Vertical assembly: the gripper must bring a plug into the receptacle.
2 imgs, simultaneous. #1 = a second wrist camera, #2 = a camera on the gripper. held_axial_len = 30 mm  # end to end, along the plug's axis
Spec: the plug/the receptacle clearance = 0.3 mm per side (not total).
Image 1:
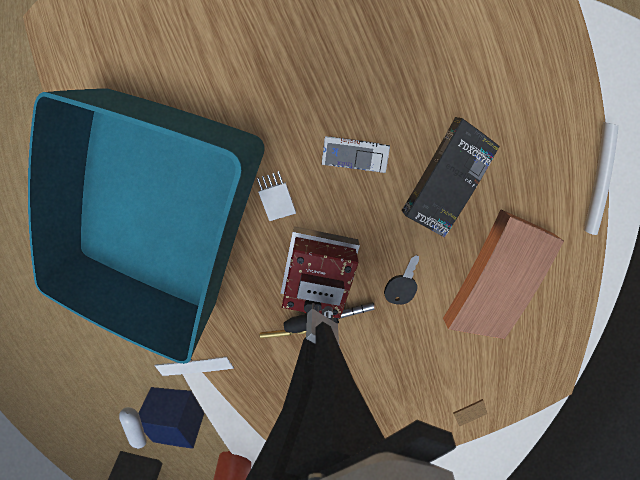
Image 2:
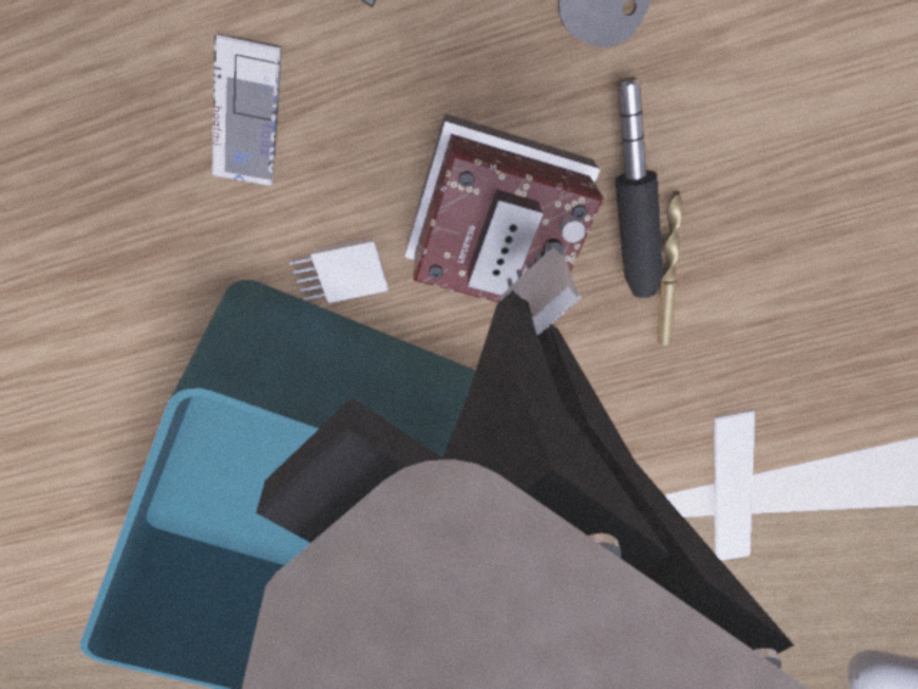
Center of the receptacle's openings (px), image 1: [320, 293]
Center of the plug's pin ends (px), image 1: [322, 309]
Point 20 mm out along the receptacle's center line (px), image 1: [320, 314]
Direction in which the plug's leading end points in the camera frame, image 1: [0.03, -0.40, 0.92]
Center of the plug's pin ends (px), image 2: [528, 262]
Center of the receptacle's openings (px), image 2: [504, 251]
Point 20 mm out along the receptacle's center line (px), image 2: [512, 285]
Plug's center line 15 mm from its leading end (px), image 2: [535, 289]
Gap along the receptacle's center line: 9.0 mm
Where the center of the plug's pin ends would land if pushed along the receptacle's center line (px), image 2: [524, 248]
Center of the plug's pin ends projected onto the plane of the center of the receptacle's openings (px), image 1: [322, 300]

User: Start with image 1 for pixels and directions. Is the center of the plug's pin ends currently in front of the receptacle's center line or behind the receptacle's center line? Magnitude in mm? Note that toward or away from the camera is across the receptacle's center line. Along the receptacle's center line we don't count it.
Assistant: 5.3 mm behind

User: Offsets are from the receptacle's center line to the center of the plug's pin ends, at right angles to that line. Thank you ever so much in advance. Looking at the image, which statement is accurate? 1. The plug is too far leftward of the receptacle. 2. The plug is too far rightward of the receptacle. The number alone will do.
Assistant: 2

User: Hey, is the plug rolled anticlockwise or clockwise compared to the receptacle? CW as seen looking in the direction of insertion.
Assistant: Clockwise

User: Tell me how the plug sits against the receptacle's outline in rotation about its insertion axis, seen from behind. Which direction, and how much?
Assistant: Clockwise, 26 degrees
